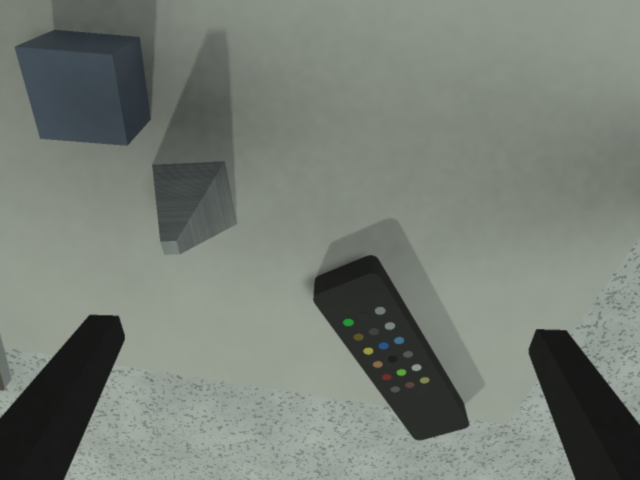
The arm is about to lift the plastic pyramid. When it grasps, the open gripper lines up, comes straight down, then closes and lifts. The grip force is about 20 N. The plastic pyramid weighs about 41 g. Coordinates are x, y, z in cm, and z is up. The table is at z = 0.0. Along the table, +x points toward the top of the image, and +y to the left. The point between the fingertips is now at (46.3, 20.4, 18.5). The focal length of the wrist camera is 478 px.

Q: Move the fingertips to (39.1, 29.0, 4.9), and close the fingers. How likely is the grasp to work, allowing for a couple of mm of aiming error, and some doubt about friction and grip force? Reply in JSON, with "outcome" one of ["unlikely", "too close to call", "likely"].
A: {"outcome": "likely"}

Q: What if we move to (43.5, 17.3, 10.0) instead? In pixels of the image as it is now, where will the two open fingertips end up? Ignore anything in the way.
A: (295, 222) and (520, 228)

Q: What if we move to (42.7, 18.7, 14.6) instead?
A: (242, 321) and (514, 329)

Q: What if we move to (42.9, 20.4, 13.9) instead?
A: (197, 298) and (459, 306)

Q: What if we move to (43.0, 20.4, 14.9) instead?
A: (188, 319) and (467, 328)

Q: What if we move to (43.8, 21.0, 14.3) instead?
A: (171, 285) and (448, 294)

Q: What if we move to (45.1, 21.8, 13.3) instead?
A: (147, 235) and (421, 243)
